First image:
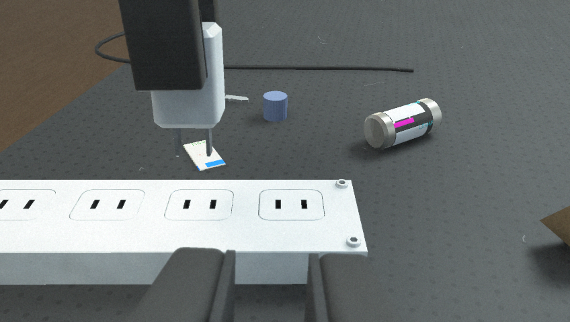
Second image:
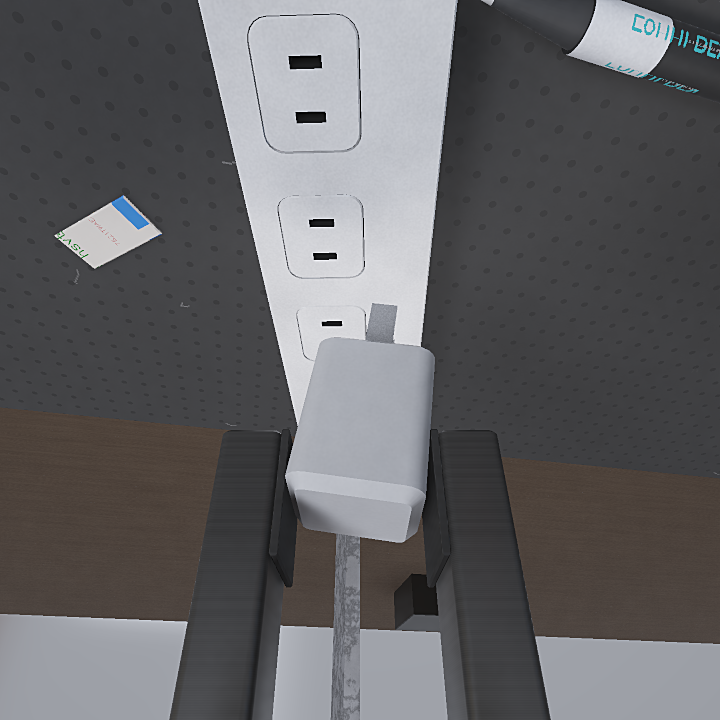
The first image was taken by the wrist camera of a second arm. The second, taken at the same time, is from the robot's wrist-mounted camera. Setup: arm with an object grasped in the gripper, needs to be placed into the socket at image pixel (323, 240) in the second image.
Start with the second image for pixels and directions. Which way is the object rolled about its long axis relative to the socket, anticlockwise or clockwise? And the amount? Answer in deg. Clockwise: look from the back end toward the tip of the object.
clockwise, 1.5°
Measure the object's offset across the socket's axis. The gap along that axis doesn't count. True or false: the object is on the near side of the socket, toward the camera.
True
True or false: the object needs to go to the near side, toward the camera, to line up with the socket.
False
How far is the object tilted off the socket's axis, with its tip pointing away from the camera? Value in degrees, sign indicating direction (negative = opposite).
-0.7
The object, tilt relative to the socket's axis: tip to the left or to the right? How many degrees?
right, 8.3°
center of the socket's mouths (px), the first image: (199, 204)
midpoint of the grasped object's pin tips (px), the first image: (194, 154)
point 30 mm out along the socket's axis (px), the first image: (194, 151)
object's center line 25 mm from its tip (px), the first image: (189, 95)
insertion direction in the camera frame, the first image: [-0.01, 0.85, 0.52]
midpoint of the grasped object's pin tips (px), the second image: (383, 322)
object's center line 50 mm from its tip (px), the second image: (354, 509)
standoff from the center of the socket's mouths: 38.9 mm
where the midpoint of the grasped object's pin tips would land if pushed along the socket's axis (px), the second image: (380, 230)
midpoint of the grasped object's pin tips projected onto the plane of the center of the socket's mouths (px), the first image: (201, 227)
